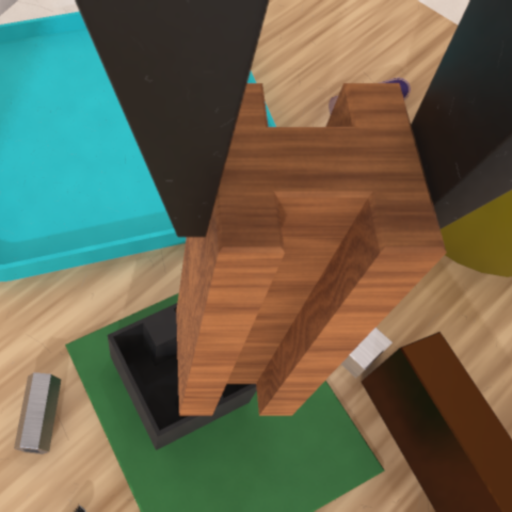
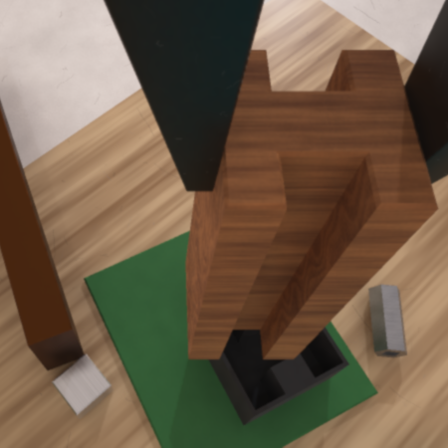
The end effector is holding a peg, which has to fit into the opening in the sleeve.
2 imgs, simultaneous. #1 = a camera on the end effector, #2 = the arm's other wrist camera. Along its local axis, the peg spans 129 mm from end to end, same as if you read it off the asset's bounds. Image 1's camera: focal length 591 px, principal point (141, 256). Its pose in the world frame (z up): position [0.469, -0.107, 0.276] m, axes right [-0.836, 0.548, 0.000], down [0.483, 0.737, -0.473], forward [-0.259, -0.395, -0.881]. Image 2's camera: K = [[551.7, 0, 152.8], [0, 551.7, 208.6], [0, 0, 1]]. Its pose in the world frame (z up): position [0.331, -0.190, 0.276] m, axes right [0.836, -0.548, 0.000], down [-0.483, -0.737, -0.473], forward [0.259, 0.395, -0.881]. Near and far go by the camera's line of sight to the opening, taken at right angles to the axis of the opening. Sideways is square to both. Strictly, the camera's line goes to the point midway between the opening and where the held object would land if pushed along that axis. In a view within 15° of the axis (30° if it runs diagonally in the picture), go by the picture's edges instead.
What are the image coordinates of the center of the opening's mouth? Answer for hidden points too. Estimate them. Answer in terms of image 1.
(182, 359)
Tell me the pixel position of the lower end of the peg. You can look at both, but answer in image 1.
(231, 362)
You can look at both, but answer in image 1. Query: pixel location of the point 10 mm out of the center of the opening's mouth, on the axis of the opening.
(183, 351)
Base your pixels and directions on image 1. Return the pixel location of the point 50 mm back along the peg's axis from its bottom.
(252, 312)
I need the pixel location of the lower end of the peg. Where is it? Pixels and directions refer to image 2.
(236, 309)
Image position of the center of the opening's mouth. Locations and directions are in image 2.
(272, 339)
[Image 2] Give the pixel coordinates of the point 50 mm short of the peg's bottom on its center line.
(256, 263)
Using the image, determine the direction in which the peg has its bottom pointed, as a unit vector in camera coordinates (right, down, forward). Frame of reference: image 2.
[0.00, 0.47, 0.88]
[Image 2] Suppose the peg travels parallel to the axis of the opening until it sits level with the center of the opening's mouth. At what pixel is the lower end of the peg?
(231, 322)
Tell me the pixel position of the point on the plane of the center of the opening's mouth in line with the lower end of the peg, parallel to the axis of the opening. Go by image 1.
(225, 376)
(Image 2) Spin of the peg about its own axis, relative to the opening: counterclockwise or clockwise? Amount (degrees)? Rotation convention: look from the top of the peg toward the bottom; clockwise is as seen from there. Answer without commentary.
Clockwise, 26 degrees
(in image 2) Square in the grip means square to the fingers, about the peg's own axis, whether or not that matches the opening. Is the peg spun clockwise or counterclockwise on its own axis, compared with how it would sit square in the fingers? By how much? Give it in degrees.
0 degrees
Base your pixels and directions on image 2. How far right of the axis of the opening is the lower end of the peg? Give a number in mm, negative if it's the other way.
-19
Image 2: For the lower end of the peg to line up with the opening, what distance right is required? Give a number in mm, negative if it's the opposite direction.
19
